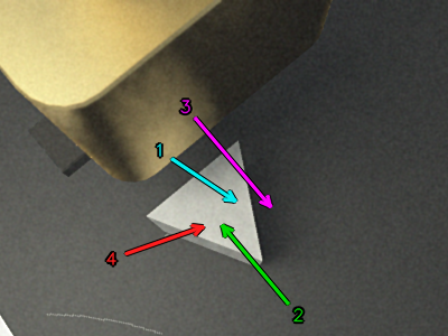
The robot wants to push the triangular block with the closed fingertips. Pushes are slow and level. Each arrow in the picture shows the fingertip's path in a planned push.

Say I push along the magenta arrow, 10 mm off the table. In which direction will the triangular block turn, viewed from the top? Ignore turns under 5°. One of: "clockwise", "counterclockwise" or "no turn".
clockwise
